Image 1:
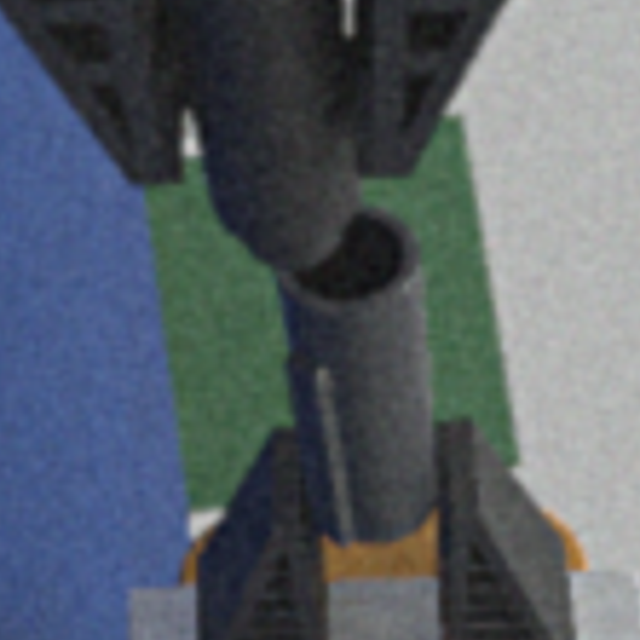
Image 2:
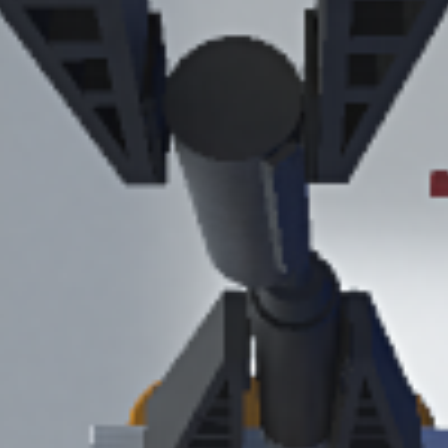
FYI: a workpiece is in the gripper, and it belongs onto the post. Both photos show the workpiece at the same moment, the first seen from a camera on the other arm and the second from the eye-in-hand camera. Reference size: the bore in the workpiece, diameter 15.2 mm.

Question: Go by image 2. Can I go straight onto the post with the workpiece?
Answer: Not yet. Tilt the workpiece's tail end 7.8° further from the camera, pivoting on its leading end. Move the workpiece 6.1 mm to the right and 2.2 mm nearer to the camera. Then slide it straight on.
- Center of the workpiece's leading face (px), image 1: [346, 255]
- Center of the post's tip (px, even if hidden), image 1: [295, 250]
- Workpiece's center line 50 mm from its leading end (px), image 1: [374, 469]
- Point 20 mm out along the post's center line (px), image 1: [307, 330]
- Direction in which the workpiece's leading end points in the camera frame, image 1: [-0.11, -0.70, -0.71]
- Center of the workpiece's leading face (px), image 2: [258, 238]
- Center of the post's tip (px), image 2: [293, 260]
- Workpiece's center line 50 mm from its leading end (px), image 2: [236, 116]
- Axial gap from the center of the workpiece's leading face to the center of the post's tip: 5.0 mm
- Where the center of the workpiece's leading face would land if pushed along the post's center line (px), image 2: [259, 250]
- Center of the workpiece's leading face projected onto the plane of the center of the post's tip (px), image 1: [343, 233]
